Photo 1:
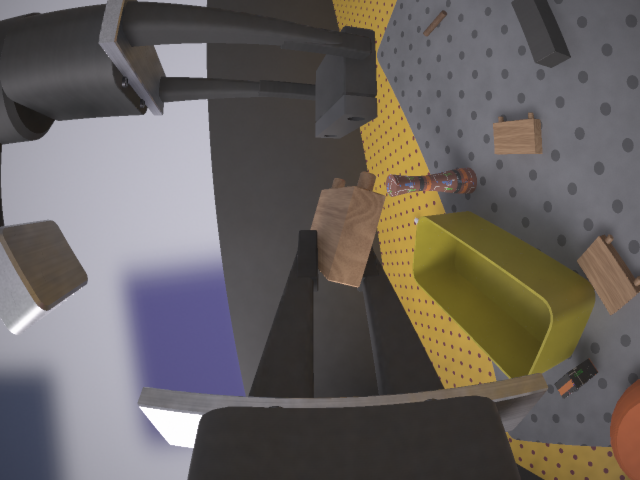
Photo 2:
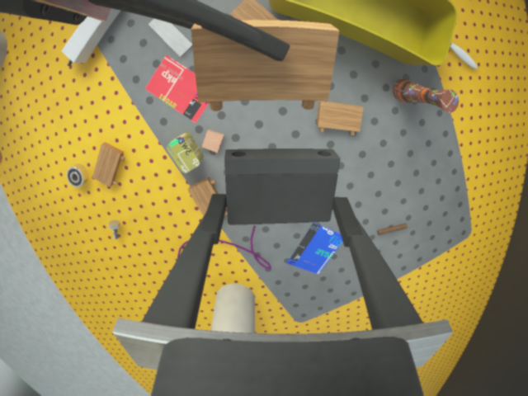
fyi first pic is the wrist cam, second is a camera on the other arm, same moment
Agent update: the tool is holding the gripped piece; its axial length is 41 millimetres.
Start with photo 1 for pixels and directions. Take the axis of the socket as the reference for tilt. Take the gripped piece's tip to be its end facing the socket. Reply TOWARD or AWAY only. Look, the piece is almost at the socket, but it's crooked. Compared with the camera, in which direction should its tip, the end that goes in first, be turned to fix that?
TOWARD
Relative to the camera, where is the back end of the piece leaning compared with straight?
Toward the camera
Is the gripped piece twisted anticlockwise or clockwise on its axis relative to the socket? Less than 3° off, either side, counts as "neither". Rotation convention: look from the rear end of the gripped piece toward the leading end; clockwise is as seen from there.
neither
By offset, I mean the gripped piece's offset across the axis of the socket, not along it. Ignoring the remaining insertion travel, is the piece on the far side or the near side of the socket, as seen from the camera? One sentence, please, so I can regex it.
It is on the near side.
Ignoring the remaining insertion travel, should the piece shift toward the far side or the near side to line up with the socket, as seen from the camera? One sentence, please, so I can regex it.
It should shift toward the far side.
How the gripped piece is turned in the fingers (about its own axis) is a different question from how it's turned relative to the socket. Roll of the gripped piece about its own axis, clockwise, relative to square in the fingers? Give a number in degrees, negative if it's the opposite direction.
10
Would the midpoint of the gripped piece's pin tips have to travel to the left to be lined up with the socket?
yes
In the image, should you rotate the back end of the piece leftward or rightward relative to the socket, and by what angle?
Rightward, 15°
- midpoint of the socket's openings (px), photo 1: (341, 128)
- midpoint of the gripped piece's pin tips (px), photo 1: (352, 176)
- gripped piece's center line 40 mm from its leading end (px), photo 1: (327, 265)
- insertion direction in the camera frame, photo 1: [0.00, -0.99, -0.14]
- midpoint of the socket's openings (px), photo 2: (282, 153)
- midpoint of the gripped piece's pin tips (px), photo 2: (262, 107)
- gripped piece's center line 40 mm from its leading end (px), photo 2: (265, 25)
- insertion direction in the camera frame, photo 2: [-0.02, 0.86, 0.51]
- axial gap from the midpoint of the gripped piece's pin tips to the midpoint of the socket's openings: 23.1 mm
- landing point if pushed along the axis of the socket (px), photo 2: (261, 152)
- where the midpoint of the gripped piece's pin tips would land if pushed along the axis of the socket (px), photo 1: (352, 124)
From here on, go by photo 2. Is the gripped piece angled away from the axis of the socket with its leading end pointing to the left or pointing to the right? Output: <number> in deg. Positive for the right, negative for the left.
-1
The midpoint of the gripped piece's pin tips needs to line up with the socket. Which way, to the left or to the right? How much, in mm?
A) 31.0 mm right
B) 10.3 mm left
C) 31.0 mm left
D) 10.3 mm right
D
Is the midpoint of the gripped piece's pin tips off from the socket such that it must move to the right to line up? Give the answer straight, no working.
yes
